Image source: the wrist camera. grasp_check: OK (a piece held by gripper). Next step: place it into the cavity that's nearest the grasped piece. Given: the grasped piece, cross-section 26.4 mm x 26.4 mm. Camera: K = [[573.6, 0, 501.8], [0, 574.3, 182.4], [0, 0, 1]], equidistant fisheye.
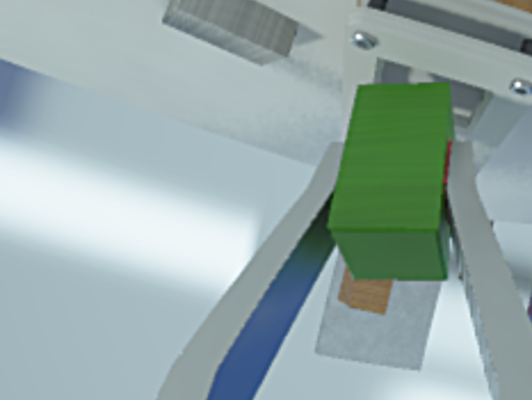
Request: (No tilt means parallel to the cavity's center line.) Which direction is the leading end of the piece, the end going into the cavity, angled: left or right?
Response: left
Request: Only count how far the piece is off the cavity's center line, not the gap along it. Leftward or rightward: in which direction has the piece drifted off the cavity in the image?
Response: Leftward
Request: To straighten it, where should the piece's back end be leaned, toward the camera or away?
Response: It should be leaned away from the camera.
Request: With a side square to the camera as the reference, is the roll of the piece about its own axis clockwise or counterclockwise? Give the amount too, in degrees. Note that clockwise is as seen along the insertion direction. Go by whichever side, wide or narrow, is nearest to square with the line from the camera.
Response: 13° counterclockwise
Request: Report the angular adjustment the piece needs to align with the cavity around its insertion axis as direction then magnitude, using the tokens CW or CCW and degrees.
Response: CW 17
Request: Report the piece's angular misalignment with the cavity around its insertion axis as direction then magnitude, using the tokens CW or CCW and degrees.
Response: CCW 17
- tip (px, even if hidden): [409, 112]
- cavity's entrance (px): [427, 100]
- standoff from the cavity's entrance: 5.8 mm
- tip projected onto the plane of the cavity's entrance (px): [414, 95]
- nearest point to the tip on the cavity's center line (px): [422, 116]
